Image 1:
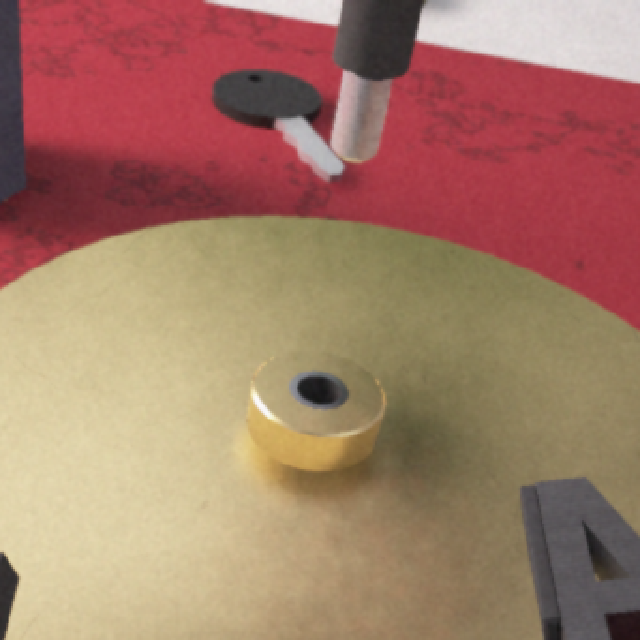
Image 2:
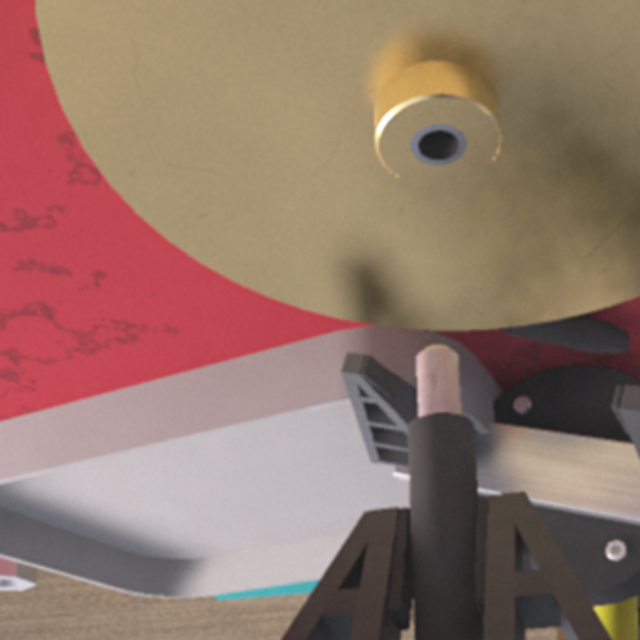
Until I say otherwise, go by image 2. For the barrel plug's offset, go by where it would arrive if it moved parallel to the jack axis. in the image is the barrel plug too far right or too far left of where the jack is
too far left
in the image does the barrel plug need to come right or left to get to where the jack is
right
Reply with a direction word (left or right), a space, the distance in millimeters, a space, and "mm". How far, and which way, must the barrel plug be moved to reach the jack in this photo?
right 2 mm
